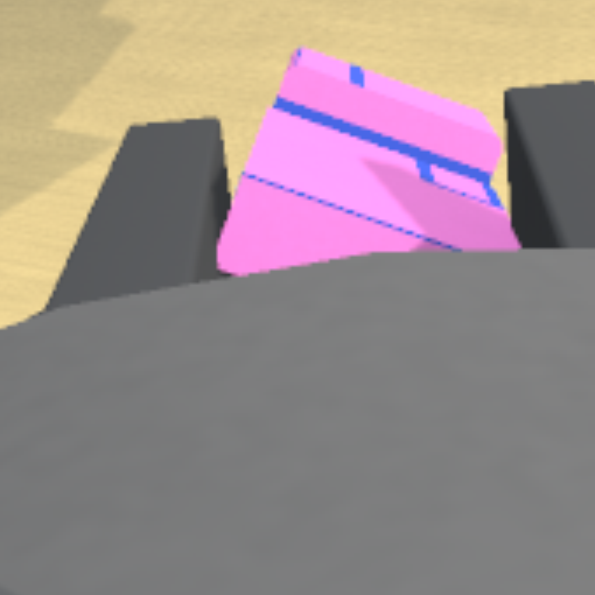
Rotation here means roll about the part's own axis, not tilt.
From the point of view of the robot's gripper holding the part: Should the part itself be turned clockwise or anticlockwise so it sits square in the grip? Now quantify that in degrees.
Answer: Anticlockwise, 26°
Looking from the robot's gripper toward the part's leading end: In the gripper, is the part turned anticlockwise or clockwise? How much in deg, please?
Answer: Clockwise, 26°
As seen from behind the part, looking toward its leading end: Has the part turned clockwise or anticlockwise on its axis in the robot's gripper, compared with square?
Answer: Clockwise
